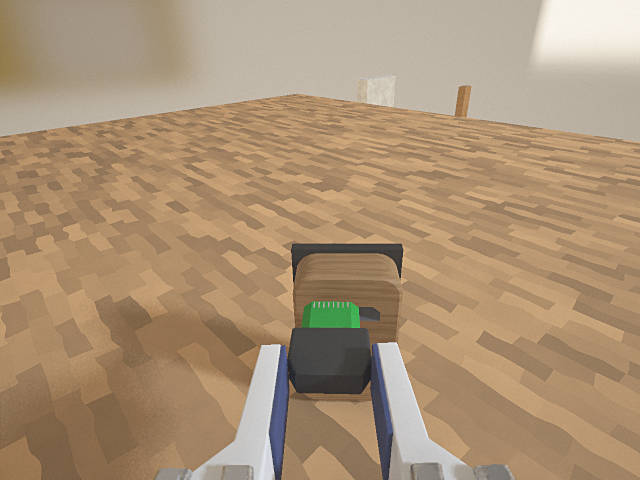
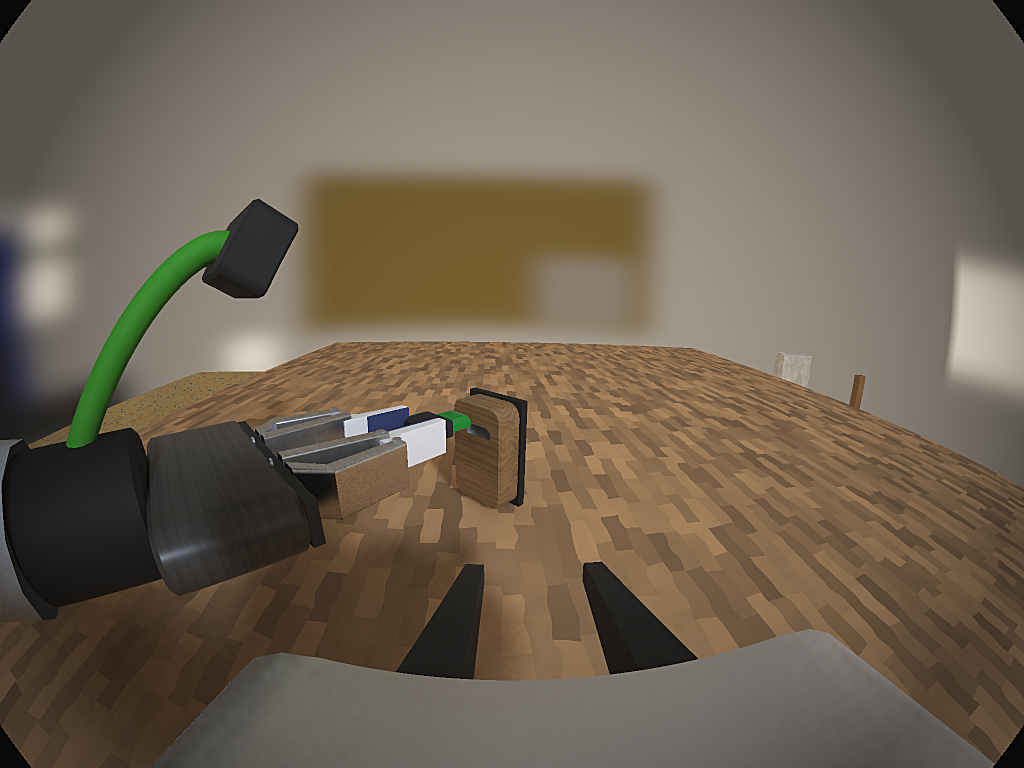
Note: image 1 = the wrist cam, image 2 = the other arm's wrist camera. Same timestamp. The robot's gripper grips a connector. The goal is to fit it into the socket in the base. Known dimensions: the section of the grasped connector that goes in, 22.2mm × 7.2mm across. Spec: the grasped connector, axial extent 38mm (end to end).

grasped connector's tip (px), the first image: x=331, y=308
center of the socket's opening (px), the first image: x=354, y=313
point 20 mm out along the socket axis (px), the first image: x=355, y=347
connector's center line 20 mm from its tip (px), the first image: x=330, y=343
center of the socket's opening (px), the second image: x=478, y=431
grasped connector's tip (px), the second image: x=459, y=417
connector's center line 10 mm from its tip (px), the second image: x=448, y=420
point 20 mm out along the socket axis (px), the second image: x=456, y=438
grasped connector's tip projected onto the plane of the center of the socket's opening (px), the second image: x=468, y=414
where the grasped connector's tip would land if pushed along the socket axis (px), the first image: x=331, y=296
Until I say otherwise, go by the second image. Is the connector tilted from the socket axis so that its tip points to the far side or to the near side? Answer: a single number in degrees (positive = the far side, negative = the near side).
-0.2
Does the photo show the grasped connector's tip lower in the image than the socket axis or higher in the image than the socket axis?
higher
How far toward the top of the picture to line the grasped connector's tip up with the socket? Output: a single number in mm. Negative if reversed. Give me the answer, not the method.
-12.8
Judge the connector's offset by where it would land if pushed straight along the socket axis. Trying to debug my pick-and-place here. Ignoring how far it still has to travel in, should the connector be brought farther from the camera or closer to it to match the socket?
Closer
